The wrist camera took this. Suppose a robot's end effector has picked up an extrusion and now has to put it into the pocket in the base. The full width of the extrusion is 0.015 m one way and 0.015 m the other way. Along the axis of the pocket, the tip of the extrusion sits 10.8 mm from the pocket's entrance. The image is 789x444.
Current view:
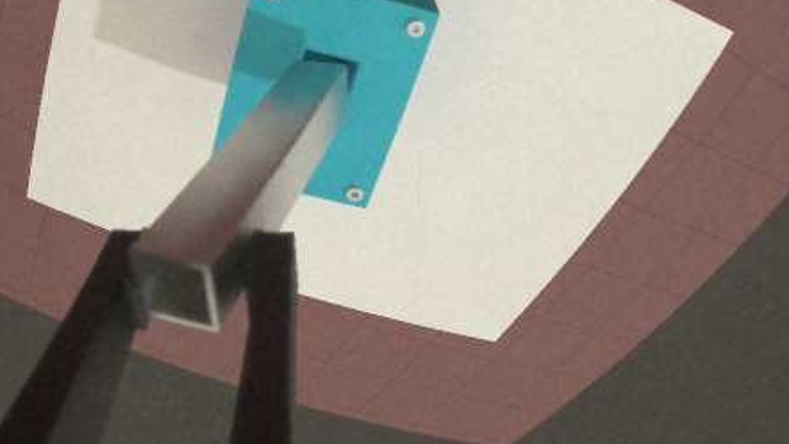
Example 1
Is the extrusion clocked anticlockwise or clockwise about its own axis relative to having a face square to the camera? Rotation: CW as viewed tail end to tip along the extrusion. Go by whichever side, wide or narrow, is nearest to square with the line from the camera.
Anticlockwise
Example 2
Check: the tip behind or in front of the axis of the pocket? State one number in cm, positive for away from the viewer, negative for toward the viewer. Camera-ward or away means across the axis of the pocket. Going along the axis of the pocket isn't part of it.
-0.31
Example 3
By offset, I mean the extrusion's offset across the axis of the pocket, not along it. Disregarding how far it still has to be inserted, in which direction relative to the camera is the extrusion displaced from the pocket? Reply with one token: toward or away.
toward
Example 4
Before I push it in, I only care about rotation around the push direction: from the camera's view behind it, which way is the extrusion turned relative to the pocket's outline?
Counterclockwise
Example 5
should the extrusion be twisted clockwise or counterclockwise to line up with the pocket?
clockwise
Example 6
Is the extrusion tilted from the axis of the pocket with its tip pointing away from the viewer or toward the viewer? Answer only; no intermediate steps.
Away
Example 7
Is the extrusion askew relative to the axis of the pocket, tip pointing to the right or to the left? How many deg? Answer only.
Right, 15°
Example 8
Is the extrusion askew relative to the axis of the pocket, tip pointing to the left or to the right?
Right
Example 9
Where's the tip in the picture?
(320, 87)
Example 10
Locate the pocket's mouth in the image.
(324, 80)
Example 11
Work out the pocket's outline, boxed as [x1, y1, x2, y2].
[291, 49, 357, 108]
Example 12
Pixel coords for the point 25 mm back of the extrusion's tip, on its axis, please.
(291, 129)
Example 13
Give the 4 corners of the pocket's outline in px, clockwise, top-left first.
(305, 49), (357, 63), (342, 108), (291, 96)
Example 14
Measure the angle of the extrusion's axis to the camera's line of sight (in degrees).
29°
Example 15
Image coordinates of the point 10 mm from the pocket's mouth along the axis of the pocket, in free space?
(323, 96)
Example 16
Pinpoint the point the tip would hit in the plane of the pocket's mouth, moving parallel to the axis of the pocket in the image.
(321, 70)
